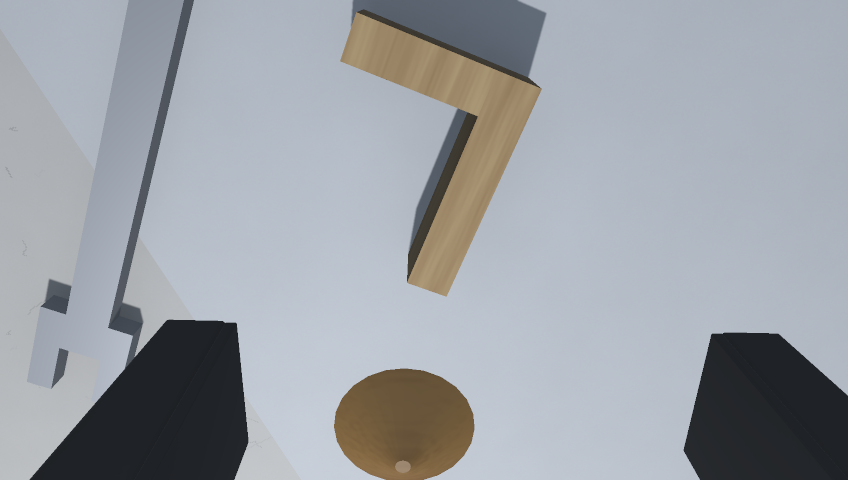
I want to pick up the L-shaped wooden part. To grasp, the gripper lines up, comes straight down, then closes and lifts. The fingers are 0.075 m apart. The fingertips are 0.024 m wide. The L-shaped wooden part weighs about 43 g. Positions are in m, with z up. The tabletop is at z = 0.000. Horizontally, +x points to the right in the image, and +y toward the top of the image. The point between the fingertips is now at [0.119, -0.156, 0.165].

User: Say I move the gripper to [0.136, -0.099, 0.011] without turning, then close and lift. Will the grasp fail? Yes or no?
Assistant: Yes
